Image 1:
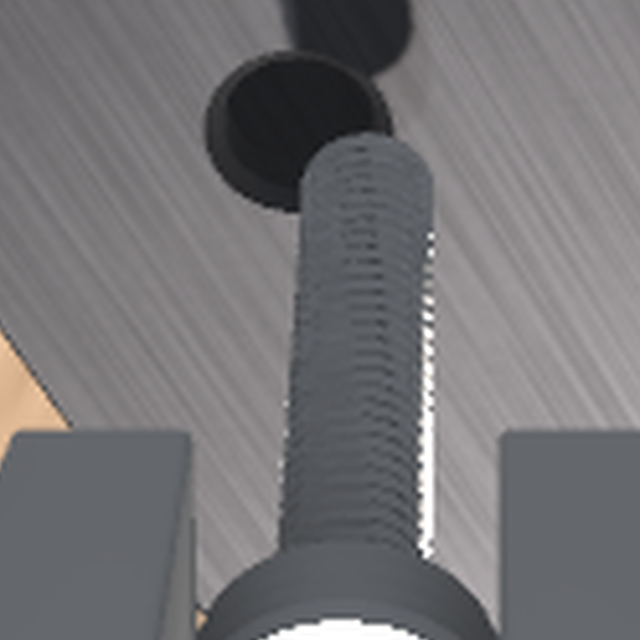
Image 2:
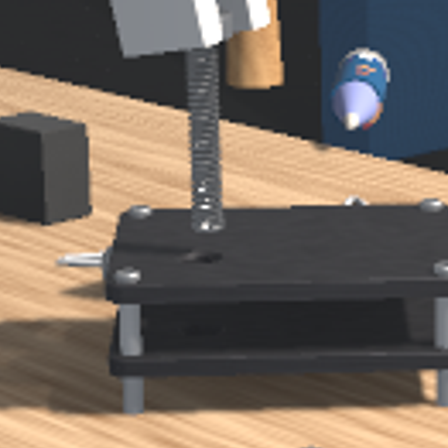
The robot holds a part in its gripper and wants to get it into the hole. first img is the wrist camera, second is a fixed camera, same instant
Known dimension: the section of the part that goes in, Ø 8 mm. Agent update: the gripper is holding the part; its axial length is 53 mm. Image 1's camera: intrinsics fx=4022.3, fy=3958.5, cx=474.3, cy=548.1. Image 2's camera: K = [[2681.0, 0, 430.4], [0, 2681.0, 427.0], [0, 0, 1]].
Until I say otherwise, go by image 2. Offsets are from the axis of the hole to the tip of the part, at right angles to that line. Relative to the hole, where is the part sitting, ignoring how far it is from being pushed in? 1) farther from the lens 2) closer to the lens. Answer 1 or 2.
1

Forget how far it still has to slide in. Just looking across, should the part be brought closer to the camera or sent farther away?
closer

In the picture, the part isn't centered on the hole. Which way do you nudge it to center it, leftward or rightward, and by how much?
Leftward, 2.2 mm

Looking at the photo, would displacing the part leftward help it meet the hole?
Yes

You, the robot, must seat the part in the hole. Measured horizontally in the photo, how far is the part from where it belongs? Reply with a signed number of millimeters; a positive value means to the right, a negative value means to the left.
+2.2 mm
